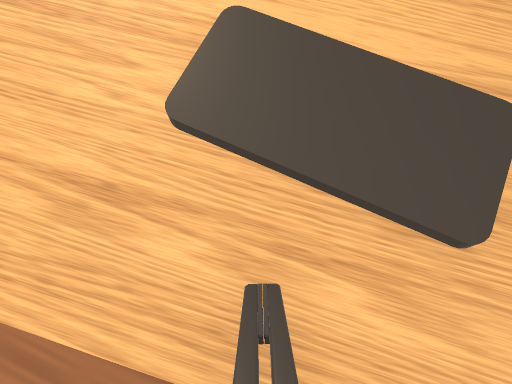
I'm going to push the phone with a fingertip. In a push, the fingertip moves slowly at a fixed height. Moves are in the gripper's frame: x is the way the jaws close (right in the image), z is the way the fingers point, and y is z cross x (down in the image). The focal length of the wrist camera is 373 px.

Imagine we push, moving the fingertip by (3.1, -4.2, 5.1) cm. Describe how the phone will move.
It slides along with almost no turn.
